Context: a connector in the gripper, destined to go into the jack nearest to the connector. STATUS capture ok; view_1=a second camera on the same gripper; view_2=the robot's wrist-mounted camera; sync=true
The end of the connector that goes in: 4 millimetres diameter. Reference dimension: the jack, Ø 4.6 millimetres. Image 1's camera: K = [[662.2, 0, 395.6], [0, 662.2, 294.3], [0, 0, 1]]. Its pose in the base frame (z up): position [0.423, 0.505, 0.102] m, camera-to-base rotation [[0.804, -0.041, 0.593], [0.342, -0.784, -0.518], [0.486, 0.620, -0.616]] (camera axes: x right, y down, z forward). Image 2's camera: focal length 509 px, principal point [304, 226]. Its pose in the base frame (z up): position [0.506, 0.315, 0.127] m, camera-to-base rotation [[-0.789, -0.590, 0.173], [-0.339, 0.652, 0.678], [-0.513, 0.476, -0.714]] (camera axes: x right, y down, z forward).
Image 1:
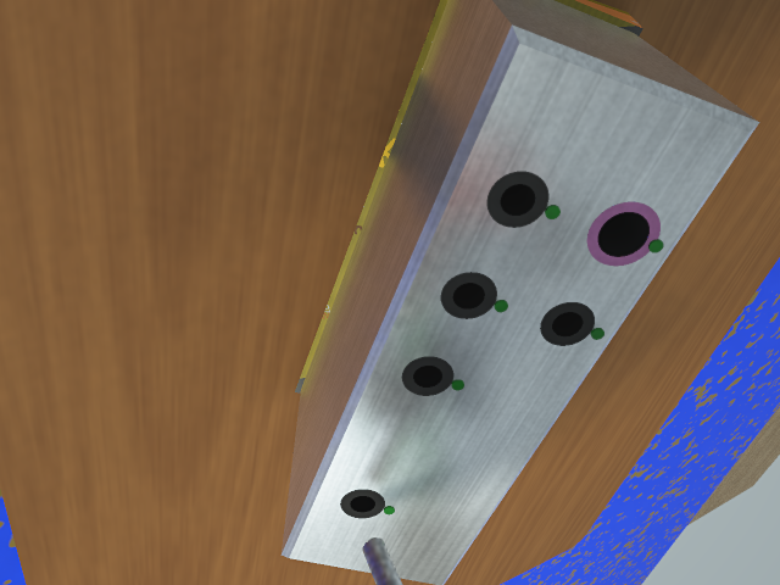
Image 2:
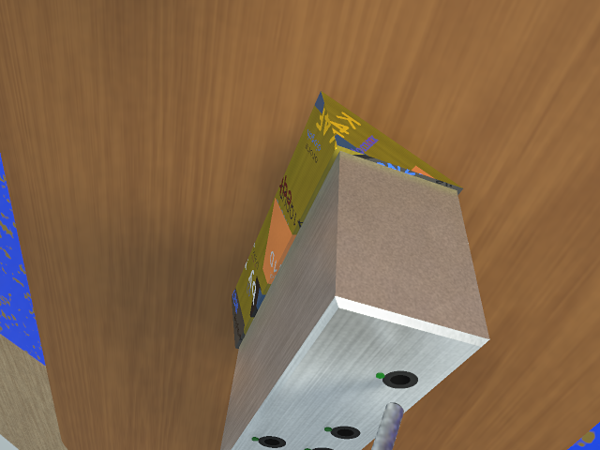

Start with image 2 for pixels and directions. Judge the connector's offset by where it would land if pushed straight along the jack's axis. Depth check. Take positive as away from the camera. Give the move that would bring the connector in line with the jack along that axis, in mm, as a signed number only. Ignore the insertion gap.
+1.6
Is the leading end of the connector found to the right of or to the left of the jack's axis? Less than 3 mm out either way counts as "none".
none
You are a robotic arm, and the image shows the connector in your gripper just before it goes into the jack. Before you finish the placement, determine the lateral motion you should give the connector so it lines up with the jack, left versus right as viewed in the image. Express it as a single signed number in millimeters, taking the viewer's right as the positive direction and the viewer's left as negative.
+1.4 mm
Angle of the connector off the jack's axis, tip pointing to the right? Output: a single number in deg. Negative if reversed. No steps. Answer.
19
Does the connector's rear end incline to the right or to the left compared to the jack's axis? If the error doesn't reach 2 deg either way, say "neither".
Left
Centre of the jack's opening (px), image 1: [362, 503]
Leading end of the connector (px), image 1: [371, 543]
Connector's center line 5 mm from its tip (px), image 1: [382, 567]
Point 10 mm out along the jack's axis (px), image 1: [362, 552]
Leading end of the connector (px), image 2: [395, 406]
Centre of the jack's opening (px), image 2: [400, 379]
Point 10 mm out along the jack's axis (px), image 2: [403, 422]
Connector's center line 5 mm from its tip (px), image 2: [389, 426]
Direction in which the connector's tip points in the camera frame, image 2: [0.40, -0.63, 0.67]
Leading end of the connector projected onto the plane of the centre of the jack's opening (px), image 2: [394, 376]
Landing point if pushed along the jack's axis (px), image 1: [371, 508]
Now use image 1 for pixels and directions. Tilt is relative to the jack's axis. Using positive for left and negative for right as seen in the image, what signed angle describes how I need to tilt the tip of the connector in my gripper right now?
-20°
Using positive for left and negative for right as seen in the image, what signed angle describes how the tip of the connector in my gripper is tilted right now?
20°
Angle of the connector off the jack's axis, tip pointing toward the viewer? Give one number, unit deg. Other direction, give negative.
1
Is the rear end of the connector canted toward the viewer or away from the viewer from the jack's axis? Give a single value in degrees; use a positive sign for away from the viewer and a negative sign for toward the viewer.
1
